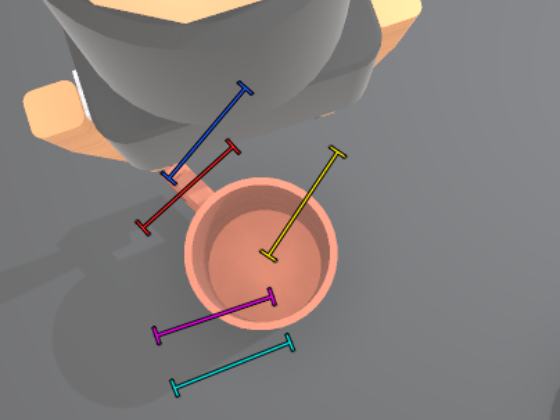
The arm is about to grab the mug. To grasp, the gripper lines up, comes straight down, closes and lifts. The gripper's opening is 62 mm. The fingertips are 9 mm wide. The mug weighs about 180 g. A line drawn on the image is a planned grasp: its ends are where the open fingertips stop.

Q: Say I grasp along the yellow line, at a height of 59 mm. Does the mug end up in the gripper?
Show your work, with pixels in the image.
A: Open fingertips: (268, 255) and (337, 151)
Way in: clear.
The fingers overlap it by 24 mm from their tips.
Width at the pads: 3 mm
Once gripped, the pads press on it head-on.
Weight: about 180 g
Center of mass: (254, 252), 33 mm horizontally from the middle of where it's gripped
The pads can hold that.
Answer: Yes.
